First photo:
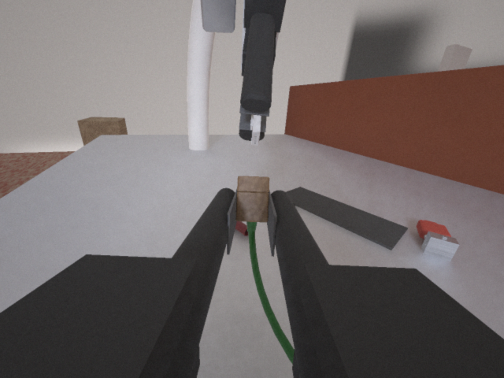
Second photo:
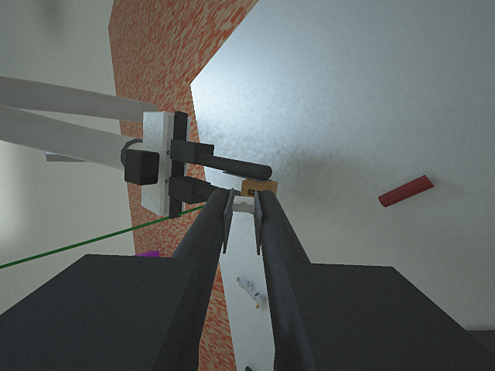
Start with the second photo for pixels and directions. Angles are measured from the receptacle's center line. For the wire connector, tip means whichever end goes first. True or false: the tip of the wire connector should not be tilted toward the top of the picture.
True

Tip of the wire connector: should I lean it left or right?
Right.

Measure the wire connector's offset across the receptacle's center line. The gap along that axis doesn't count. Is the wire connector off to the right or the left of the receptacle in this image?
The left

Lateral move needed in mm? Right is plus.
1.8 mm
